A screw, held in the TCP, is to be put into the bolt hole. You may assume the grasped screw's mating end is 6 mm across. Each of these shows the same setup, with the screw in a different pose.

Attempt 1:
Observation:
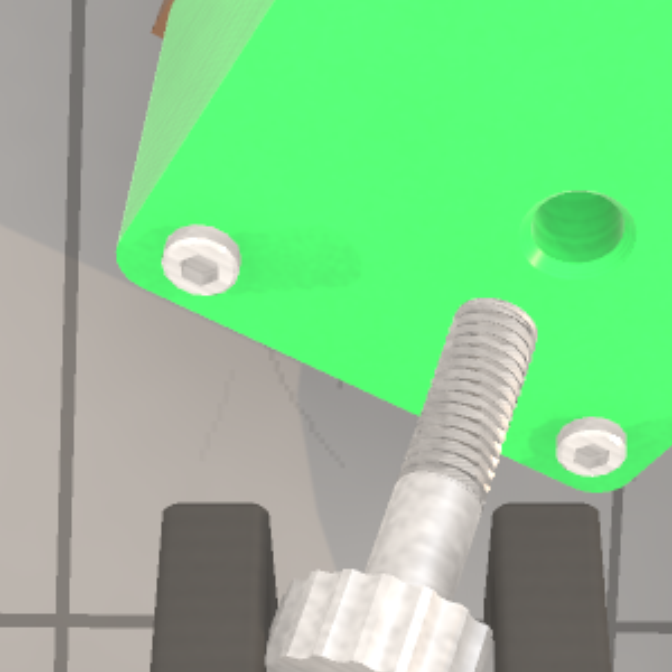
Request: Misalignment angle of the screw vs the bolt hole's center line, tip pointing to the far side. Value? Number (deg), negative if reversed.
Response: -7
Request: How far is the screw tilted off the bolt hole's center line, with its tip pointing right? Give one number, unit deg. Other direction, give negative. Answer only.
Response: +13
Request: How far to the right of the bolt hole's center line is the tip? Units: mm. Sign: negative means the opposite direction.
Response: -5
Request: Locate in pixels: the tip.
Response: (497, 324)
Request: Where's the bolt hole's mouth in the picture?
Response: (577, 236)
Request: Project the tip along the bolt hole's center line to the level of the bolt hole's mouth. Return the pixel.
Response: (500, 250)

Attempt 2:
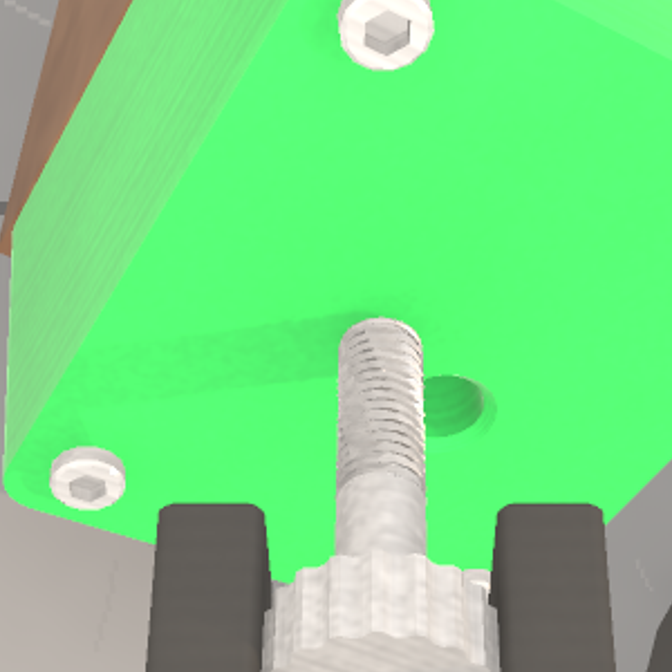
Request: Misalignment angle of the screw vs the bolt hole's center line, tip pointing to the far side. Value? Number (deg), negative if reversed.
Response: +1
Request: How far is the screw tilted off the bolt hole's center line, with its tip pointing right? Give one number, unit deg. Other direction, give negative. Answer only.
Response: +6
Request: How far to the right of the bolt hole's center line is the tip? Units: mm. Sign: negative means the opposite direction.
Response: -4
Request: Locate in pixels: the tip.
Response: (380, 346)
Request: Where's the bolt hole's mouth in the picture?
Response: (442, 415)
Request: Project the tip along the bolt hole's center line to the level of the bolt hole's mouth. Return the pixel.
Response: (379, 339)

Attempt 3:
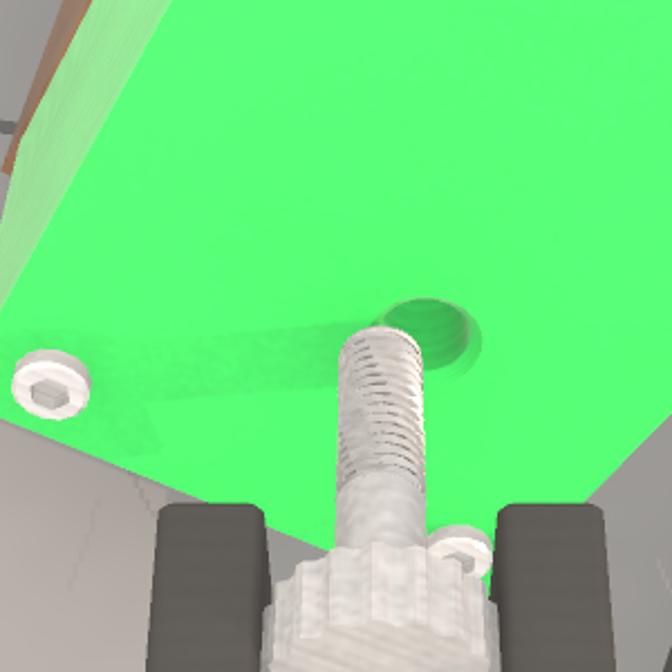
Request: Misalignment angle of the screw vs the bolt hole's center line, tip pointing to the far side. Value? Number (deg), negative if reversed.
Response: 0
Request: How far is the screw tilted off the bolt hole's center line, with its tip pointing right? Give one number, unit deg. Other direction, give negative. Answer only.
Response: 0
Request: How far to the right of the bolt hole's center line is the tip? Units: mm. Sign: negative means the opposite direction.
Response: -3
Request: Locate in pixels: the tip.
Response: (380, 356)
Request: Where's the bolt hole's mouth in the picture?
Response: (424, 343)
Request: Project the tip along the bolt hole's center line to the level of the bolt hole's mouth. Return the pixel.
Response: (380, 352)

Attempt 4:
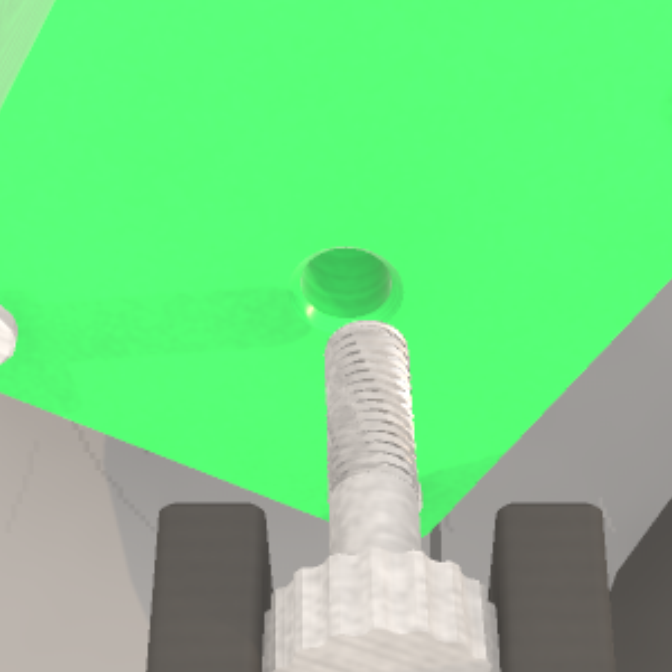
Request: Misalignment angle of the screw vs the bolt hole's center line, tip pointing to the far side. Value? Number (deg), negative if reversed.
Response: +1
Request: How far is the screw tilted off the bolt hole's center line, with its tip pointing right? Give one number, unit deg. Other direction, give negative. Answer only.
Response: -2
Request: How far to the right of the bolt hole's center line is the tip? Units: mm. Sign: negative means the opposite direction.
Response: +2
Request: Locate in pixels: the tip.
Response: (366, 349)
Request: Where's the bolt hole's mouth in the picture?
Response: (345, 291)
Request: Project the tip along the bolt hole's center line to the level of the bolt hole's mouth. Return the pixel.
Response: (367, 309)
